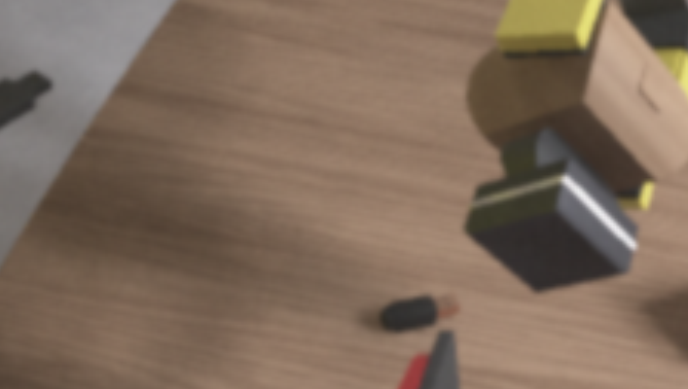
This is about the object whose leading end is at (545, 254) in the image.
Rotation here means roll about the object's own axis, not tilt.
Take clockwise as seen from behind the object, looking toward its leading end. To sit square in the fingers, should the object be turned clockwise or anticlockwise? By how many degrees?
19° anticlockwise
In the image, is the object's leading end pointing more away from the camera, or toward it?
Toward
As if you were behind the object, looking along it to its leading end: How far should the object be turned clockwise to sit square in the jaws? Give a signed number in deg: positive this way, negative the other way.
-19
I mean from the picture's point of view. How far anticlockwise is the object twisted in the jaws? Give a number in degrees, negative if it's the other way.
19
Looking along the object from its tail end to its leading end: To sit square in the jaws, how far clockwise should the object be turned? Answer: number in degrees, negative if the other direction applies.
-19
